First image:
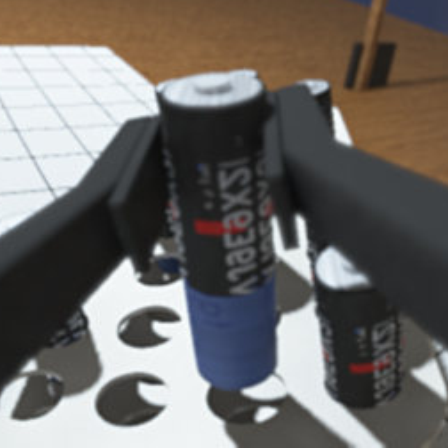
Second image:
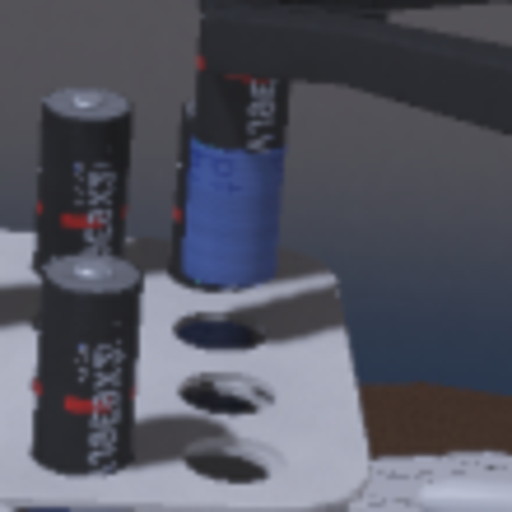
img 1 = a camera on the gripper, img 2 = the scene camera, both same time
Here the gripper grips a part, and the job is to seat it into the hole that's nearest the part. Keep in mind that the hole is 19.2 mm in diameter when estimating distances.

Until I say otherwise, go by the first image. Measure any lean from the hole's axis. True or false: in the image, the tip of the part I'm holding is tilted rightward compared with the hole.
False
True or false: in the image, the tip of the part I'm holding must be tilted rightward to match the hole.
True
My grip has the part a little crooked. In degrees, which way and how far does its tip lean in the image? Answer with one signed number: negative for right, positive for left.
5°
